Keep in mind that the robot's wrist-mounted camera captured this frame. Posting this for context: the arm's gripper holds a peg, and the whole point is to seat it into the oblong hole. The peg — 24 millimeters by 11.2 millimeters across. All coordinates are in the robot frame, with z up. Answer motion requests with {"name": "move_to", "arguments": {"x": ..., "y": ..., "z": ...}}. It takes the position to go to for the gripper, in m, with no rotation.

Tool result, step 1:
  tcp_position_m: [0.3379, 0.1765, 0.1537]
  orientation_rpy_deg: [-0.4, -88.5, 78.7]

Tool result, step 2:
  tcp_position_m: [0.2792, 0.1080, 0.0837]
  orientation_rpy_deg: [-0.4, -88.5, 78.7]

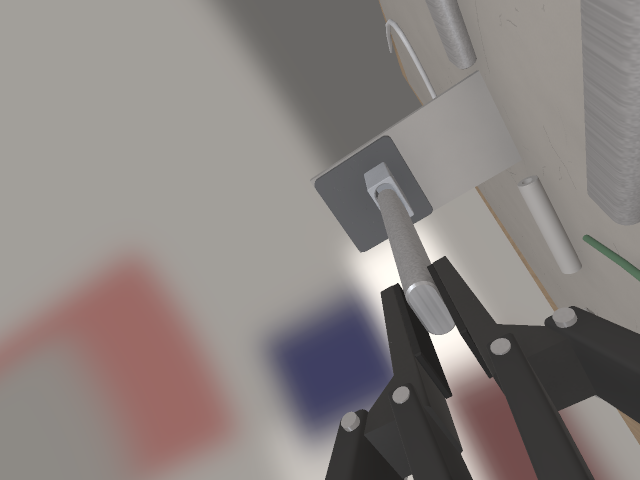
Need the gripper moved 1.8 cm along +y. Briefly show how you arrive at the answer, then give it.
Now at [0.2792, 0.1080, 0.0837]
Move by [0.0000, 0.0180, 0.0000]
x: 0.2792 + 0.0000 = 0.2792
y: 0.1080 + 0.0180 = 0.1260
z: 0.0837 + 0.0000 = 0.0837
Answer: {"name": "move_to", "arguments": {"x": 0.2792, "y": 0.1260, "z": 0.0837}}

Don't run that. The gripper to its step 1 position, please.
{"name": "move_to", "arguments": {"x": 0.3379, "y": 0.1765, "z": 0.1537}}
